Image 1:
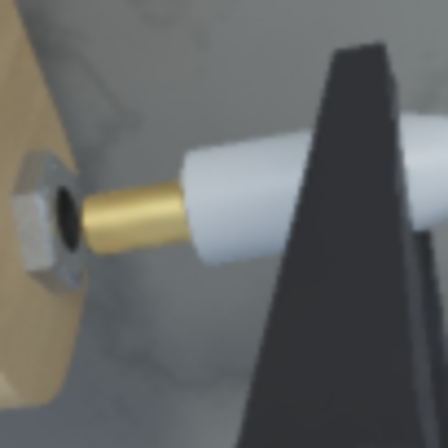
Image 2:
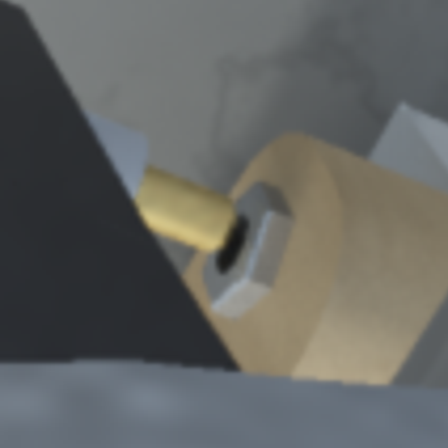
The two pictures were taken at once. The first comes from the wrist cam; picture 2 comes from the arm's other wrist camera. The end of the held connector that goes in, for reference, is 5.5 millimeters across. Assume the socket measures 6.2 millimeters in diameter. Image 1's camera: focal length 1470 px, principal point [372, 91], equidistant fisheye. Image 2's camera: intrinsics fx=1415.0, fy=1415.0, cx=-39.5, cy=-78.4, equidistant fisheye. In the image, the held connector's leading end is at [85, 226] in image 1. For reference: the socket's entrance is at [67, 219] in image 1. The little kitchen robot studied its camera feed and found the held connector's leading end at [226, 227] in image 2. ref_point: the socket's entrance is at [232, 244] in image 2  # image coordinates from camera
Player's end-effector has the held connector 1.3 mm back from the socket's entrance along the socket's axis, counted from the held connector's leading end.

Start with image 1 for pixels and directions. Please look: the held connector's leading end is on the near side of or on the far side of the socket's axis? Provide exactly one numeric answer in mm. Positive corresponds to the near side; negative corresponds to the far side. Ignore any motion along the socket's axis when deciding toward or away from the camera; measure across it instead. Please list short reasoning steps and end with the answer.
Image 1: tip at [85, 226], socket at [67, 219]
Image 2: tip at [226, 227], socket at [232, 244]
Let g be the gap along the axis, d the offset away from image 1's camera, and s the offset downward in image 1
s ≈ 0.9 mm
In image 1 it looks 1.6 mm out along the axis: 0.94 g + 0.33 d = 1.6
In image 2 it looks -1.3 mm across the axis (down is positive): -0.85 d - 0.53 s = -1.3
Solving: g = 1.4 mm, d = 1.0 mm
Final answer: -1.0
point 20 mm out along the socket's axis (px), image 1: [279, 184]
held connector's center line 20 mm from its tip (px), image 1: [297, 191]
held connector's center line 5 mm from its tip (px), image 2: [179, 208]
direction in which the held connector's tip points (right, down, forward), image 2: [0.91, 0.40, 0.11]
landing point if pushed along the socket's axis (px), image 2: [238, 231]
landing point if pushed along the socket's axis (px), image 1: [72, 228]
